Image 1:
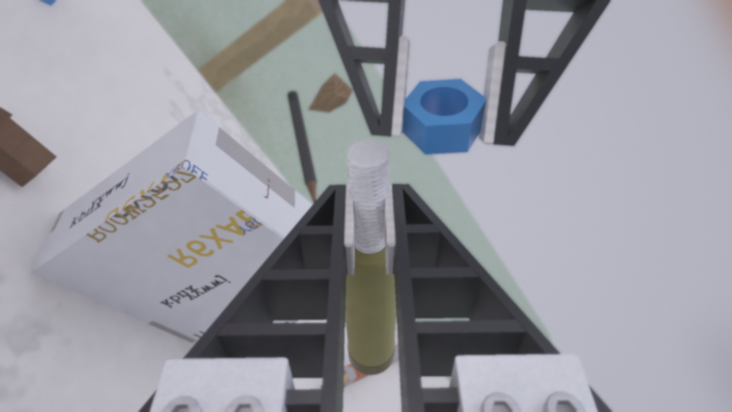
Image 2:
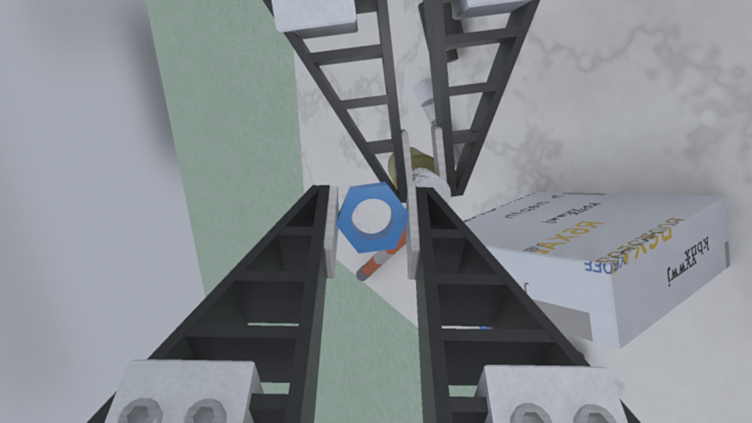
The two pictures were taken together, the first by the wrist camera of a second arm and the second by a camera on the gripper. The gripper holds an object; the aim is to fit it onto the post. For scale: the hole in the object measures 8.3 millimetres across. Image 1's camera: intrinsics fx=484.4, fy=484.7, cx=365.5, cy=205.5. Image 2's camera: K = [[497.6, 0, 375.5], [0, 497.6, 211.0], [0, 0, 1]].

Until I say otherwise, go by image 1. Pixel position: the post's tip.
(368, 152)

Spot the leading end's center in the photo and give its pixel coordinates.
(442, 131)

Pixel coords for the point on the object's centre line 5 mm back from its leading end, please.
(443, 109)

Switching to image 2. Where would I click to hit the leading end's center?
(371, 214)

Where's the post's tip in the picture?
(433, 195)

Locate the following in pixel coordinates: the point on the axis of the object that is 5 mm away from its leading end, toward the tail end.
(372, 218)

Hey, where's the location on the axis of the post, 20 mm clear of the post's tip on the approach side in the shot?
(446, 210)

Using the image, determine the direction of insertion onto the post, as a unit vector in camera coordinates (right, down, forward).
[0.00, -0.16, 0.99]

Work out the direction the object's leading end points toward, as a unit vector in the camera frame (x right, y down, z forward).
[-0.06, -0.16, 0.99]

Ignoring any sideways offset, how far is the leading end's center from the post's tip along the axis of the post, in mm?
3.2 mm

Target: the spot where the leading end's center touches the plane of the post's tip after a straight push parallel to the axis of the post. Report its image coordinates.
(371, 211)

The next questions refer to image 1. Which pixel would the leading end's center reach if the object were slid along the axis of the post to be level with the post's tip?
(440, 144)

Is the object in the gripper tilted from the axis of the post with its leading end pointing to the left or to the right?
right

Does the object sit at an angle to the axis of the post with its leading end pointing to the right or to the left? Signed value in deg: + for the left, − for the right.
-3

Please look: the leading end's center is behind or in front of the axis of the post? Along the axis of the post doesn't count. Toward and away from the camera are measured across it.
behind

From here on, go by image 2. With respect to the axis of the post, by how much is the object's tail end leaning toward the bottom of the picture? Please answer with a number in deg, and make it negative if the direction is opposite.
0
